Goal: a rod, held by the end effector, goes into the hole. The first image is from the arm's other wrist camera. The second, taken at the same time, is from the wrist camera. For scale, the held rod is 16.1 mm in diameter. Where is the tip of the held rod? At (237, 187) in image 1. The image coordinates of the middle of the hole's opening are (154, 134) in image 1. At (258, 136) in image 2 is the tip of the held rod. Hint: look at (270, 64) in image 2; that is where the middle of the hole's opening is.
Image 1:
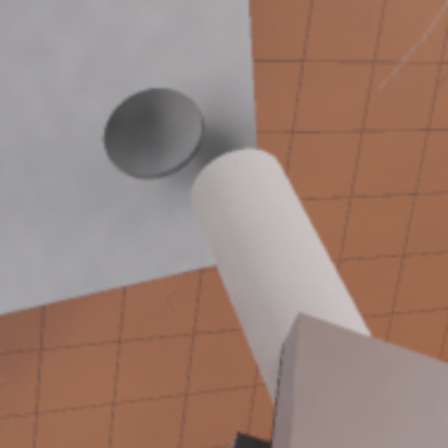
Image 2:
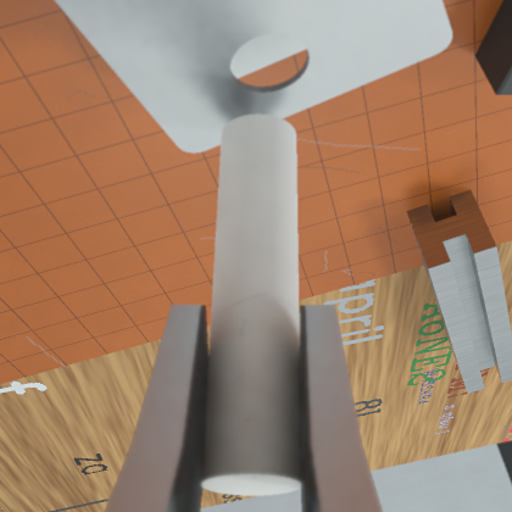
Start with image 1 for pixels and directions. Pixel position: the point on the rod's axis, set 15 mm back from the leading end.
(266, 248)
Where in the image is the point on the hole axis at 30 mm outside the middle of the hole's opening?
(196, 225)
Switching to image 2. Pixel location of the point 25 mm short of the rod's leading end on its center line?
(256, 242)
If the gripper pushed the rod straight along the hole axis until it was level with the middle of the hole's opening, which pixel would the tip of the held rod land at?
(253, 112)
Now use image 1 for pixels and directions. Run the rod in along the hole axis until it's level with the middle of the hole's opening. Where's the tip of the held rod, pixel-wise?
(226, 168)
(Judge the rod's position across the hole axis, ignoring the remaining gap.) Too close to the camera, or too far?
Too far.
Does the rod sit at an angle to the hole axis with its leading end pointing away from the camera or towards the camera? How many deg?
13° towards
